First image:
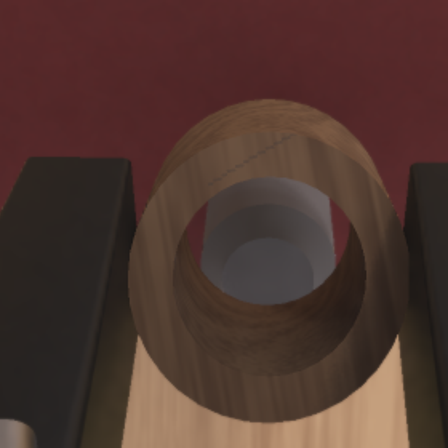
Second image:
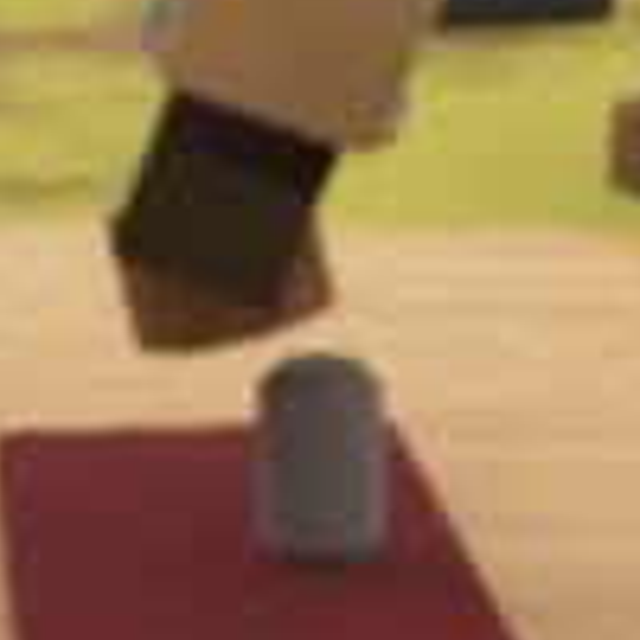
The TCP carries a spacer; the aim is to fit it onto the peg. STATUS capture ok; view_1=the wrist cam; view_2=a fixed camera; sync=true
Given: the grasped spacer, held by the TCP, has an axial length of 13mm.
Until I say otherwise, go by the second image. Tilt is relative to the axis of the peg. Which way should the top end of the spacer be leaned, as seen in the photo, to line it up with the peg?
Right
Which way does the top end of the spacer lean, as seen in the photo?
Left
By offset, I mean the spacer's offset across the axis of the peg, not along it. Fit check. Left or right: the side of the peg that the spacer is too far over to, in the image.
Left
